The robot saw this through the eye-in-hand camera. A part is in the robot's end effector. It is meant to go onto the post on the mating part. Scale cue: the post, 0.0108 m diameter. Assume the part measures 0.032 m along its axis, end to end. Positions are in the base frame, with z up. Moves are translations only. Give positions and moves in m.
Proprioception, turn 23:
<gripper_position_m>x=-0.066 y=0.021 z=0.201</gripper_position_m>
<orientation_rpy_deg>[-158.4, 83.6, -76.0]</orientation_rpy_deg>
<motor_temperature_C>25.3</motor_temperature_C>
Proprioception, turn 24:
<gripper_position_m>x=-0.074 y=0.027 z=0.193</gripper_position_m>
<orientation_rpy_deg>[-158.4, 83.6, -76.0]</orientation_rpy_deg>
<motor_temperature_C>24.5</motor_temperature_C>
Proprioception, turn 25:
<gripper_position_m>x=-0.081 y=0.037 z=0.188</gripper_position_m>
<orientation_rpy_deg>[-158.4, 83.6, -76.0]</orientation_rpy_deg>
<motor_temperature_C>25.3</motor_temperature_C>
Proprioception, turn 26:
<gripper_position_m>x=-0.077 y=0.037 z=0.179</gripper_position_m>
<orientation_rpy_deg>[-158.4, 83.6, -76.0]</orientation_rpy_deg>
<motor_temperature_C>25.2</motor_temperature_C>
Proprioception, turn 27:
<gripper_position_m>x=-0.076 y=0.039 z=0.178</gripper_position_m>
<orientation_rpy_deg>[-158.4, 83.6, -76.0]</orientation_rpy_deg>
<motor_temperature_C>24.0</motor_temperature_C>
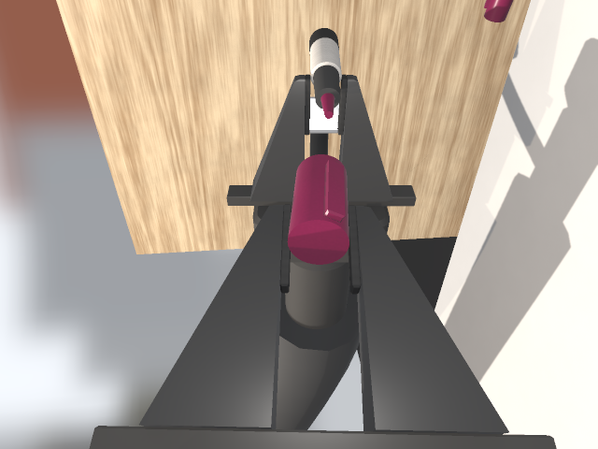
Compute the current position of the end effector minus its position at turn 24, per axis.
x=-0.002 y=0.012 z=-0.015
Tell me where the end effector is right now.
x=-0.076 y=0.039 z=0.178
